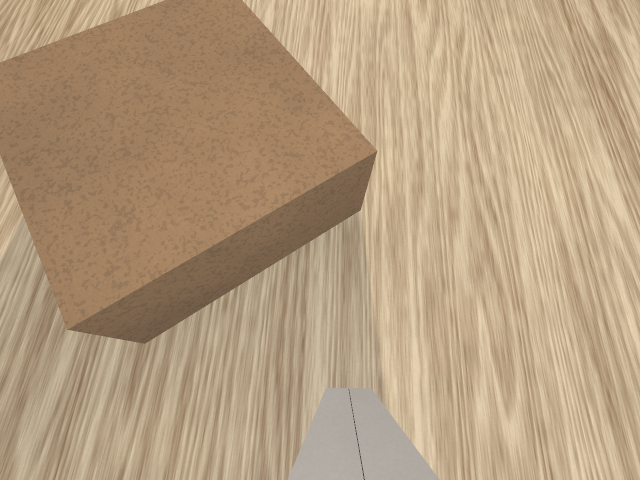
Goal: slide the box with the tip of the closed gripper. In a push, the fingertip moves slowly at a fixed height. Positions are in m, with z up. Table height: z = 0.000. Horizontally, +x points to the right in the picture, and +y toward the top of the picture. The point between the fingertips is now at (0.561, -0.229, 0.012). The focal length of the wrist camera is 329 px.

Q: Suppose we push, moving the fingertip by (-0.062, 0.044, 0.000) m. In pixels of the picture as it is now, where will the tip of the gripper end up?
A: (166, 261)

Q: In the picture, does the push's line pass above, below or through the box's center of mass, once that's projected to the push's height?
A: Below it

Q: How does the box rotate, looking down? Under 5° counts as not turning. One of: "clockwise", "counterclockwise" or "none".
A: clockwise

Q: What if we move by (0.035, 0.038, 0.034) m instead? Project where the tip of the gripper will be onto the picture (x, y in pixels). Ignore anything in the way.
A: (493, 244)

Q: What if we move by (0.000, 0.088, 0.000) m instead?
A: (340, 160)

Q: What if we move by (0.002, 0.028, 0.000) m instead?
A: (351, 309)

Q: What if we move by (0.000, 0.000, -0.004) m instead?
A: (346, 402)
